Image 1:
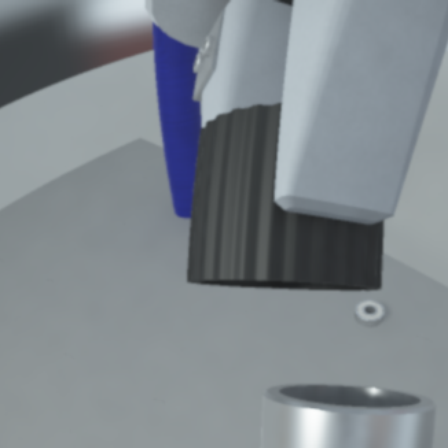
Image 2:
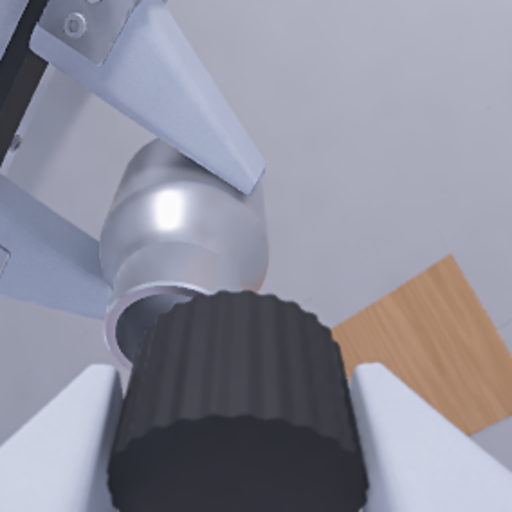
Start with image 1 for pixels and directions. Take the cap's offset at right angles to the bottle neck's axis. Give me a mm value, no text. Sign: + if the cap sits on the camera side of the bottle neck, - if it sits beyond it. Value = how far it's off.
-6.9
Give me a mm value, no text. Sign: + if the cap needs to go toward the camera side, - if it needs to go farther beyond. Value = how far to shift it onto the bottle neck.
6.9
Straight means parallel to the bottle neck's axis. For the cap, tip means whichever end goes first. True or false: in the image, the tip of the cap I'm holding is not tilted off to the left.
True
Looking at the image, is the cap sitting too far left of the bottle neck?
Yes
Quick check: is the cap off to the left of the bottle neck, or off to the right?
It's off to the left.
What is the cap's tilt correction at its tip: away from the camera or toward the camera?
The tip needs 3° toward the camera.
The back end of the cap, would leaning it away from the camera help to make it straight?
Yes
